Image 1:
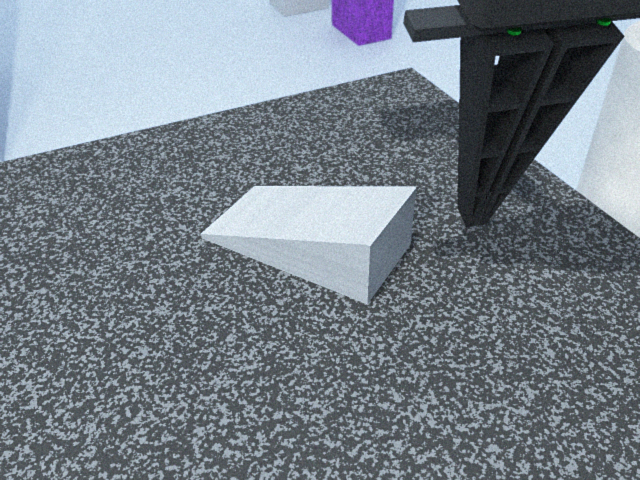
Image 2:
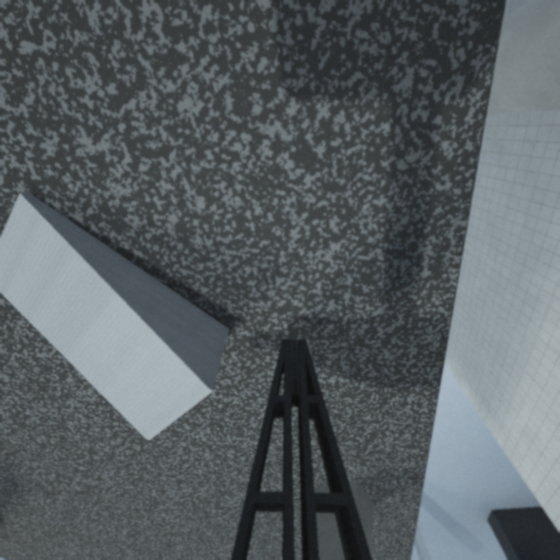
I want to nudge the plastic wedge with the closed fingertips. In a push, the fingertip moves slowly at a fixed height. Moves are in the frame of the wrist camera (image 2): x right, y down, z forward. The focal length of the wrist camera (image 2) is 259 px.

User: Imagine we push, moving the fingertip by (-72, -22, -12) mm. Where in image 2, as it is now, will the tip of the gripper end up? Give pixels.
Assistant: (125, 302)

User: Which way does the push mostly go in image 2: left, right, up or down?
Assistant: left

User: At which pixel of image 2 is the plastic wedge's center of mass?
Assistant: (130, 335)

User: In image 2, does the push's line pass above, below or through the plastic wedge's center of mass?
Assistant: Above it

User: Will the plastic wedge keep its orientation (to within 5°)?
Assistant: No
